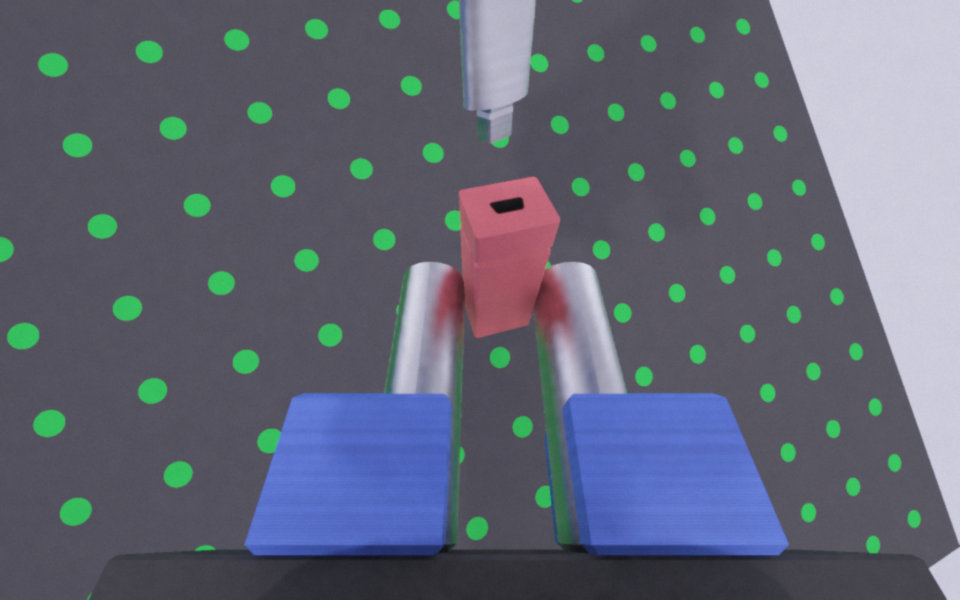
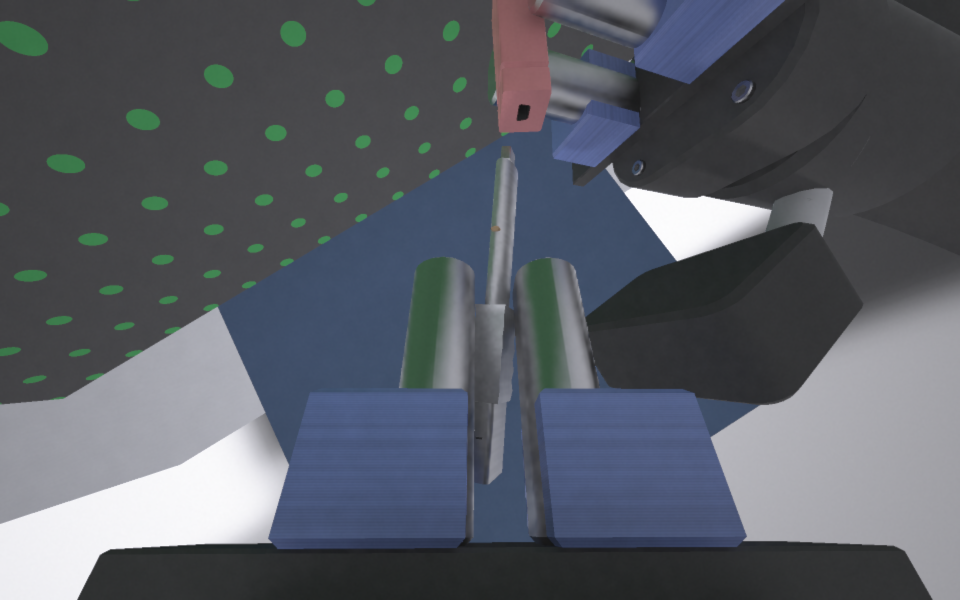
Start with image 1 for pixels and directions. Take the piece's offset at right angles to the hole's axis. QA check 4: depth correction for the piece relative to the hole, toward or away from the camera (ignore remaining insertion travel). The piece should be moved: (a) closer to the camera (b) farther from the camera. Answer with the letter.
a
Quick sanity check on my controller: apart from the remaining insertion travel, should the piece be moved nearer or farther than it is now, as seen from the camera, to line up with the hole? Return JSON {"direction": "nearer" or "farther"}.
{"direction": "nearer"}
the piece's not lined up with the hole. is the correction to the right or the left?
to the right
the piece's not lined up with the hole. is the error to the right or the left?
to the left
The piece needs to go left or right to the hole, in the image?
Right
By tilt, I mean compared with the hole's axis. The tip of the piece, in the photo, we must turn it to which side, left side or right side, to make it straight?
left
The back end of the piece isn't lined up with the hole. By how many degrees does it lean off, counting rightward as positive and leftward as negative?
-2°
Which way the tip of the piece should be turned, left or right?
It should be turned to the left.
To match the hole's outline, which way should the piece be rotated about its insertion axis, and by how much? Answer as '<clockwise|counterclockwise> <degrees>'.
clockwise 21
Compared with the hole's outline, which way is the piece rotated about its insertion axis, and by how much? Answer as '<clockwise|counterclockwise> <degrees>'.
counterclockwise 21
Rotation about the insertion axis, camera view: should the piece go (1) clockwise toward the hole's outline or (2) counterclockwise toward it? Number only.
1
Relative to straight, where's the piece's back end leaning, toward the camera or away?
It's leaning away from the camera.
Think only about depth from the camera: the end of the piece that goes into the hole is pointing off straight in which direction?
Toward the camera
